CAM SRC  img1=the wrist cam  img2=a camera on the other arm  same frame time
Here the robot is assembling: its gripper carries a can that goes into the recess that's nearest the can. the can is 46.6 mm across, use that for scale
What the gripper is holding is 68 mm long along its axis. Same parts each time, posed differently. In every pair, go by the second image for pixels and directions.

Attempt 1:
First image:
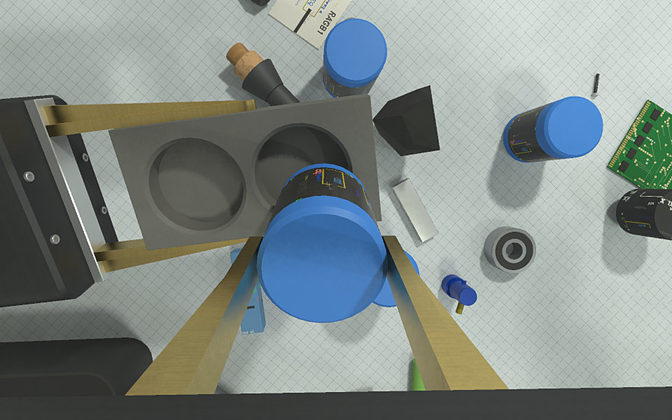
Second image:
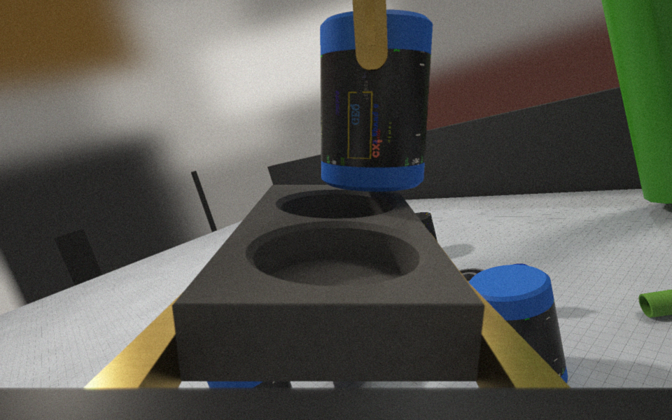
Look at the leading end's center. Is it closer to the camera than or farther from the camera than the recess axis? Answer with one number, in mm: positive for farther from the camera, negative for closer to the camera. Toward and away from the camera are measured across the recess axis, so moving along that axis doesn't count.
10.2

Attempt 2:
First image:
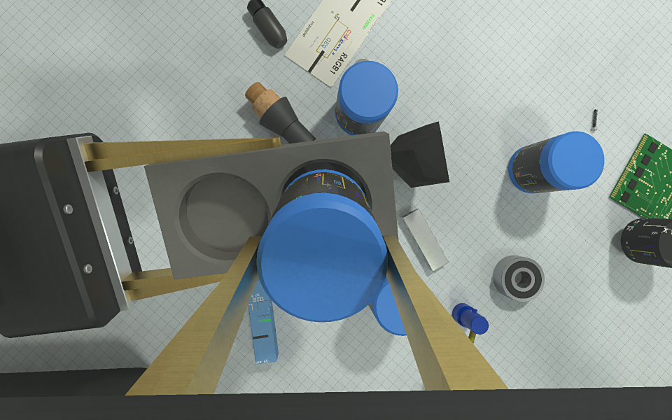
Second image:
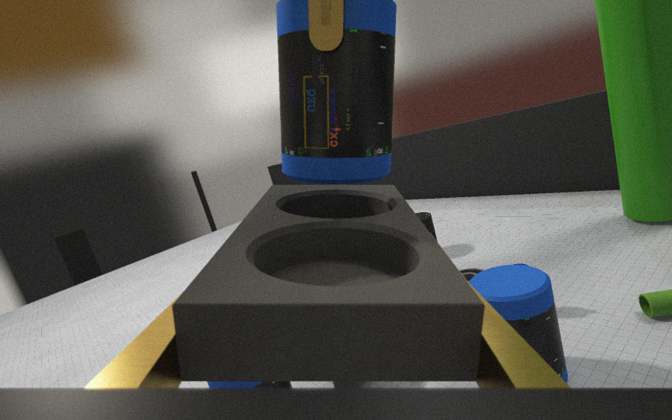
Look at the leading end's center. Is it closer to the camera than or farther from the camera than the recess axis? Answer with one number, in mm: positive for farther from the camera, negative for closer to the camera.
0.0
